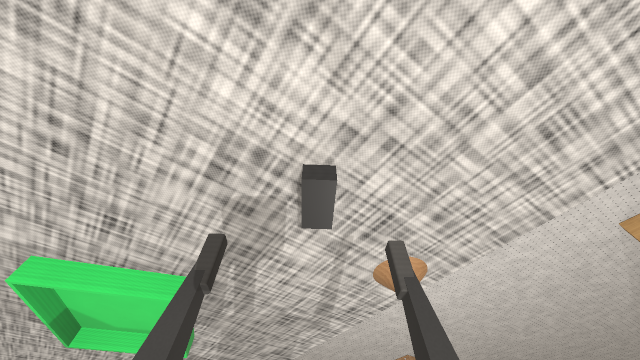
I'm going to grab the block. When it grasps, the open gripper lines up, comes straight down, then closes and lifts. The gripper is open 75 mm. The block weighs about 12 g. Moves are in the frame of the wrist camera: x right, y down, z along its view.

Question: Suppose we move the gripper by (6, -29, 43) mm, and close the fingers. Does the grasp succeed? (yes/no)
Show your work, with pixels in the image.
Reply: Open fingertips: (260, 176) and (377, 182)
Their height above the table: 4 mm
Way in: clear.
The fingers overlap it by 12 mm from their tips.
Width at the pads: 20 mm
Once gripped, the pads press on it head-on.
Weight: about 12 g
Center of mass: (317, 198), 12 mm horizontally from the middle of where it's gripped
The pads can hold that.
Answer: yes
